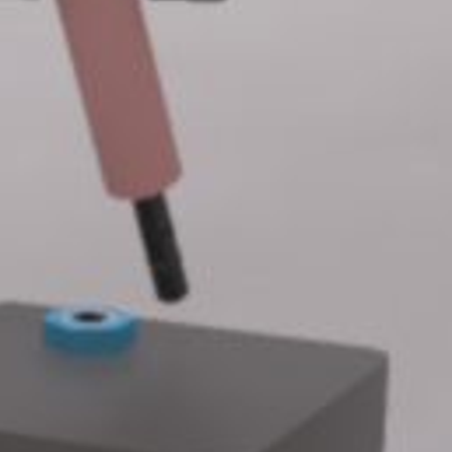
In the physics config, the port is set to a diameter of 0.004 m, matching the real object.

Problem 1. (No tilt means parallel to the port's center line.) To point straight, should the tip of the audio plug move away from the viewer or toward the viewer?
toward

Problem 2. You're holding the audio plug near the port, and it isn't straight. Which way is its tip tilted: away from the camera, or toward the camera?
away

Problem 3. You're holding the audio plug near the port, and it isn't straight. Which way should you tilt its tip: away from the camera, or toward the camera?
toward

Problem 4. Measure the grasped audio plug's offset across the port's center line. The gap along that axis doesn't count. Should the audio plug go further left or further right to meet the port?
left

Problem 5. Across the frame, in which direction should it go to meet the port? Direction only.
left

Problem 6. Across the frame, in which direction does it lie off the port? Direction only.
right

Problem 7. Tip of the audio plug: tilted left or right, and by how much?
Right by 14°

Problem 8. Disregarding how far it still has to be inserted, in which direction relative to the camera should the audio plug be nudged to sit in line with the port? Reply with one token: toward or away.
away

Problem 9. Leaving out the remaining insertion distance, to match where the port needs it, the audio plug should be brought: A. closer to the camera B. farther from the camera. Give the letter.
B
